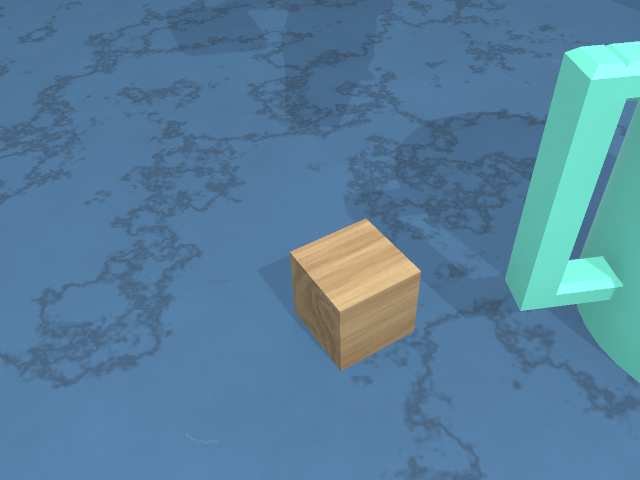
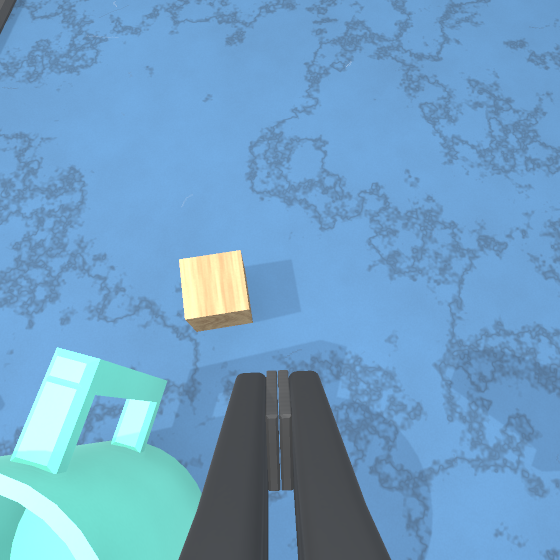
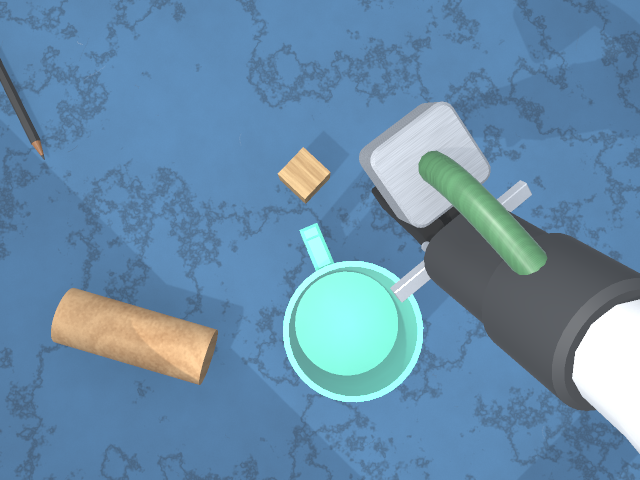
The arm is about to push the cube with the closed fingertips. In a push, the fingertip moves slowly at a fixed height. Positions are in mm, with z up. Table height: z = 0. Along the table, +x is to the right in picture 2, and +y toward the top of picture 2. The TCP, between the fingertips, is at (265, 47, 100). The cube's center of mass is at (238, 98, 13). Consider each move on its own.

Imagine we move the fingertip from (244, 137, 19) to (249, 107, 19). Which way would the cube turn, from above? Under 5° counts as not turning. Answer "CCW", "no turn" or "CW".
CW

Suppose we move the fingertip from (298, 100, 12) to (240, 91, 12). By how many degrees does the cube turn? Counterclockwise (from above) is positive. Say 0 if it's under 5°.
-37

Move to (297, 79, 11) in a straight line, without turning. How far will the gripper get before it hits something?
All the way

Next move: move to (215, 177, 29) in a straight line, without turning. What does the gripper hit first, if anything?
Nothing
